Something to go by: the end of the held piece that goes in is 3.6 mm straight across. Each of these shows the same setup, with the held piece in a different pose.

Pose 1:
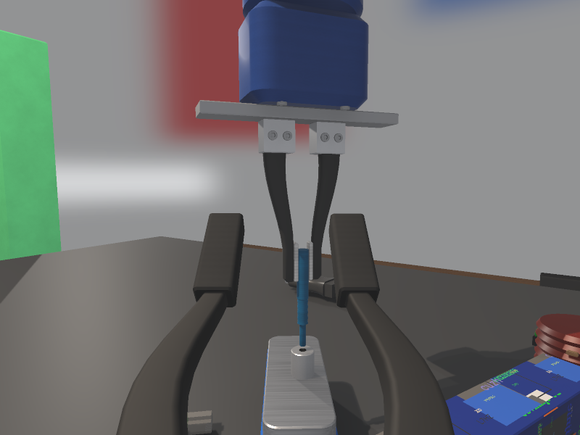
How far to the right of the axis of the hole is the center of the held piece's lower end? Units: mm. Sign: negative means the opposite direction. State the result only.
0.0
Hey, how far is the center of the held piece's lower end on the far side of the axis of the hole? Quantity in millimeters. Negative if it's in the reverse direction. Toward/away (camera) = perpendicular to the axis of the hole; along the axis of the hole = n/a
0.0

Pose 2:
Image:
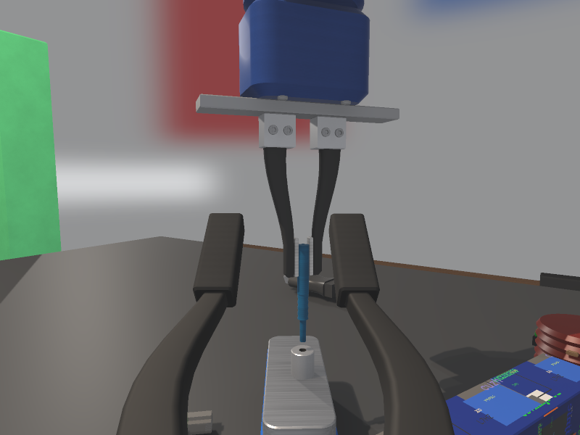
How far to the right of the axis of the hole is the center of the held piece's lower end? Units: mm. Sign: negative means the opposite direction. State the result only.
0.1
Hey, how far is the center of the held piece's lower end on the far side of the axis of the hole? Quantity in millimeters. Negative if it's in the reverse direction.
-0.2

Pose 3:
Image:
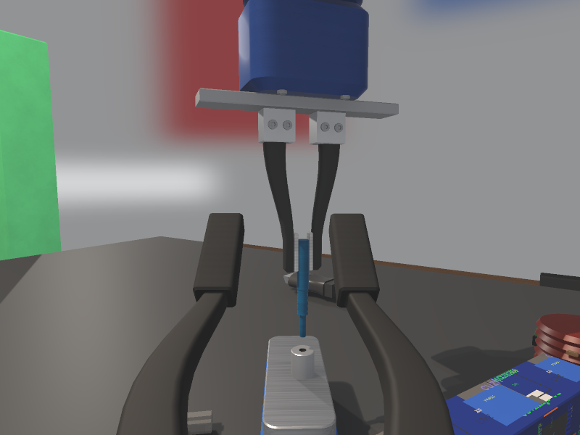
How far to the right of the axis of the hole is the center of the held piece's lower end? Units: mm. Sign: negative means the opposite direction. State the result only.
0.0
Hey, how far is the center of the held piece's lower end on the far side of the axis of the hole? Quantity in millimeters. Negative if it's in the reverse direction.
0.0

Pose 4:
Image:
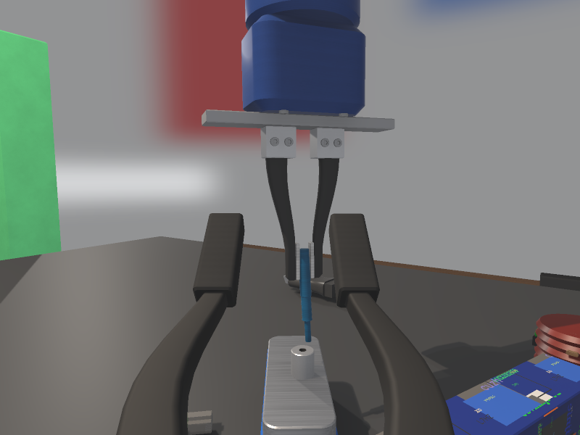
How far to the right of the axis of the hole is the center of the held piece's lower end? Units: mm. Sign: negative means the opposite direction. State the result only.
3.3
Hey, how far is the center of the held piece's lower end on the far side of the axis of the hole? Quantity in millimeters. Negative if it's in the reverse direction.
9.8

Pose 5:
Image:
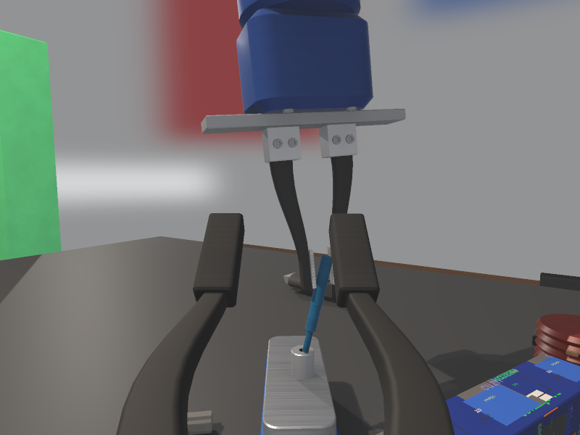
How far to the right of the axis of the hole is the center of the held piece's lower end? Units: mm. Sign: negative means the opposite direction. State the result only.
1.5
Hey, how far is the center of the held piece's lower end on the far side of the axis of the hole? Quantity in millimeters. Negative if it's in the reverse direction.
-3.6

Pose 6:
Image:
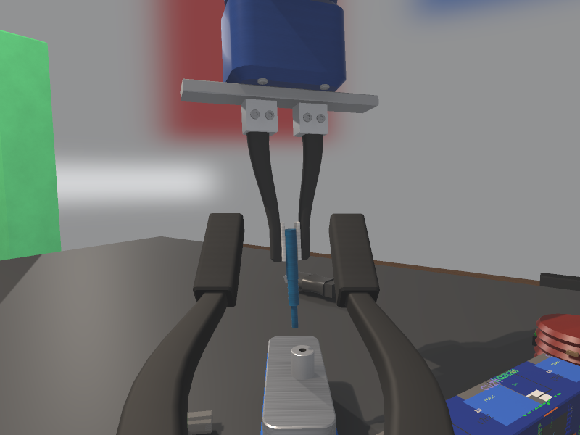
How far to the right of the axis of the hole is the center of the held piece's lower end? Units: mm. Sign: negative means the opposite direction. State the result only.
-4.2
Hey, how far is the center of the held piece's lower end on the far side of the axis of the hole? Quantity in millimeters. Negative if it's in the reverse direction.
-1.8

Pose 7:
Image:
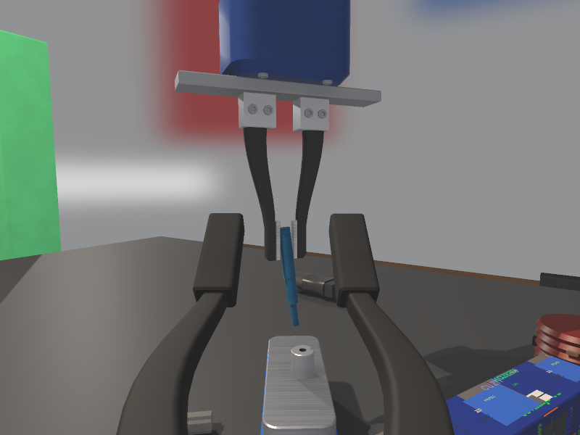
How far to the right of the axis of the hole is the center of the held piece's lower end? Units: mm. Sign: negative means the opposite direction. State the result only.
-3.8
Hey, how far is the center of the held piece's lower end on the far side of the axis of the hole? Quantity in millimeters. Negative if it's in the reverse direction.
-1.9

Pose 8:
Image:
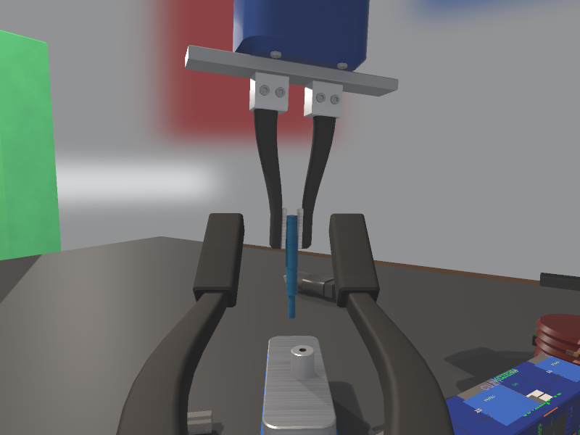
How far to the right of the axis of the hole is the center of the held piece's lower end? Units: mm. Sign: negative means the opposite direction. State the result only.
-5.9
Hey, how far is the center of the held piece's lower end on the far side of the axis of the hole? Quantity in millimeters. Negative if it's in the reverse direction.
-8.6
